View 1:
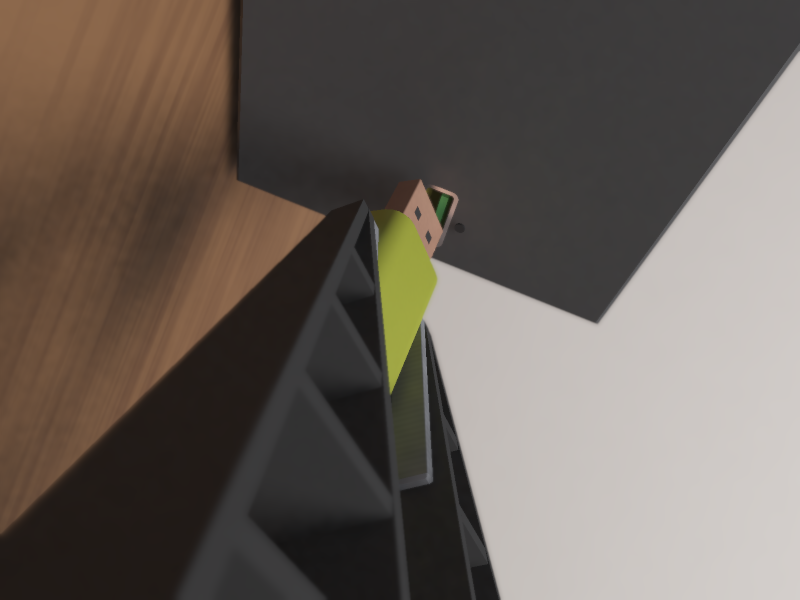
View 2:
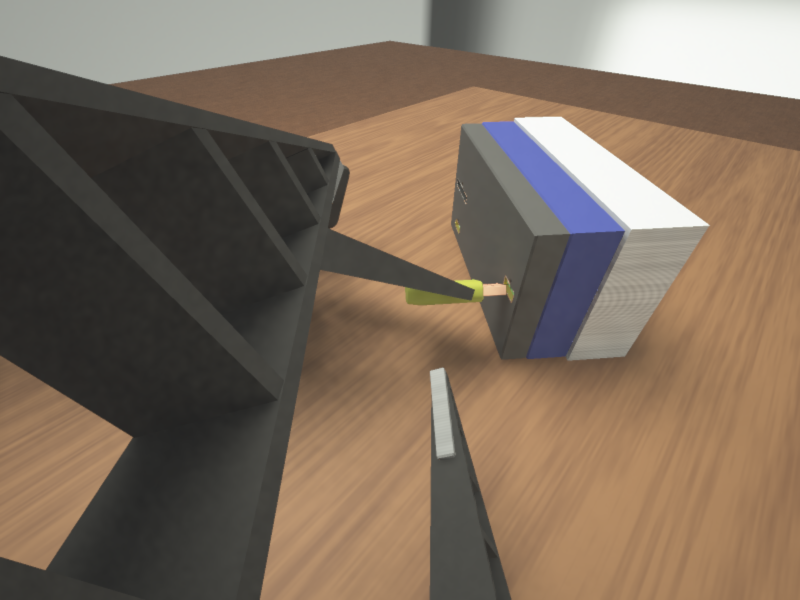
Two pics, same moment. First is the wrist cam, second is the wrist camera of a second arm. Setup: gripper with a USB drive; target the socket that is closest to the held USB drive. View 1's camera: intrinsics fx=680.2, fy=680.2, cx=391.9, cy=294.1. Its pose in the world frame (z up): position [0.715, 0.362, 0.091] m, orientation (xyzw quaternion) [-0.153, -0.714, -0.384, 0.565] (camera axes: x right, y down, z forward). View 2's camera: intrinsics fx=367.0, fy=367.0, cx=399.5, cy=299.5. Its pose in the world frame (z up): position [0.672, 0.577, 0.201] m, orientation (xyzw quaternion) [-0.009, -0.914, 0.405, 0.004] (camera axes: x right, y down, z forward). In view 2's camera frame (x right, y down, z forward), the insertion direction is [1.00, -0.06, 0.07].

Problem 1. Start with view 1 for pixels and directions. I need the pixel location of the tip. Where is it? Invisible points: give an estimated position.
x=421, y=206
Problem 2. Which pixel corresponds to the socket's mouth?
x=432, y=216
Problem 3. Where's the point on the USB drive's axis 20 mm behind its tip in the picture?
x=384, y=282
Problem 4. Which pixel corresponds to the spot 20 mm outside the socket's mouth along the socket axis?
x=398, y=291
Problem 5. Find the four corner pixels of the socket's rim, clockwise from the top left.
x=427, y=186, x=455, y=197, x=437, y=244, x=412, y=234
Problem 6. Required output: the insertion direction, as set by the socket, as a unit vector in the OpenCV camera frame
[0.33, -0.70, 0.64]
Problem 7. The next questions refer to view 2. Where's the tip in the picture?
x=502, y=289
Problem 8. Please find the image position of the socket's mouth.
x=508, y=289
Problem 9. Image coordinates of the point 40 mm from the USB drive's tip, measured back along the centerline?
x=422, y=293
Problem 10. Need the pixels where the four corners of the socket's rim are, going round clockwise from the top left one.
x=505, y=276, x=513, y=293, x=511, y=301, x=503, y=284
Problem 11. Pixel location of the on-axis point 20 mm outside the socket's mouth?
x=468, y=291
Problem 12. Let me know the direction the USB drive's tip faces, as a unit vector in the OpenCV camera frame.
[1.00, -0.06, 0.07]
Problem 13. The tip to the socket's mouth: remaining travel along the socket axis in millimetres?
2 mm
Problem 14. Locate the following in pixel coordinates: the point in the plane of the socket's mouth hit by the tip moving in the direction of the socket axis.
x=505, y=288
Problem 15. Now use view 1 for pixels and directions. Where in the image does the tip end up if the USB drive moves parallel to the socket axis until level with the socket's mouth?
x=424, y=200
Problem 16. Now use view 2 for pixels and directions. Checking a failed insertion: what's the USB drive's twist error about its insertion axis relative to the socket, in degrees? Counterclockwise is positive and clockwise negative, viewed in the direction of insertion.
35°
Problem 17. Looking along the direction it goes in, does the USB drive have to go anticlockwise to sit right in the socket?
No
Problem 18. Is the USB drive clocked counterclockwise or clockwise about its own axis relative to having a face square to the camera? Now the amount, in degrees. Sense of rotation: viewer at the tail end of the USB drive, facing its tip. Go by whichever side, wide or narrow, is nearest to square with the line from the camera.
Clockwise, 7°
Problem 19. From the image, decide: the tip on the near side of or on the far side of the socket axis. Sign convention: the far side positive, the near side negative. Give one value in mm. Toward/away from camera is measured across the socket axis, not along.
4
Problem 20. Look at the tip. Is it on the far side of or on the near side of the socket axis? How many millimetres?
Far side, 4 mm
